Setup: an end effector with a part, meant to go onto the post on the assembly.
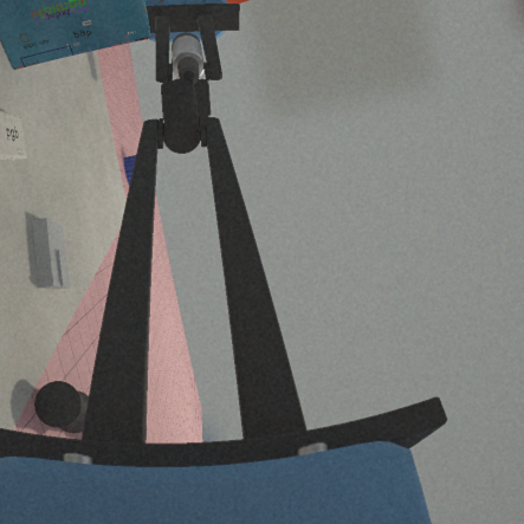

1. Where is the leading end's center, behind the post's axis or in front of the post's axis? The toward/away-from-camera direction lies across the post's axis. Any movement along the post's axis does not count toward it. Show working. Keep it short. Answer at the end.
Leading end at (180, 91), post at (189, 83)
Gap along the axis ≈ 0.3 mm
Pushed straight on, it lands at (180, 91)
Its miss has a component of 7.9 px away from the viewer
Scale that way ≈ 1.9 px/mm
Offset = 7.9 / 1.9 = 4.2 mm
Answer: behind

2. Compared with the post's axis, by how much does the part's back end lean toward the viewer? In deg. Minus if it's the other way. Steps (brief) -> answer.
If it were straight, the part would be seen about 24° from end-on
It's seen about 23° from end-on
Its back end leans 24 - 23 = 1° toward the viewer, so its leading end points away from the viewer
Answer: 1
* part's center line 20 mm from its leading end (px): (181, 109)
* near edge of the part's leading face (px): (179, 78)
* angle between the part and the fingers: 2°
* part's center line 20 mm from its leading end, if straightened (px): (181, 110)
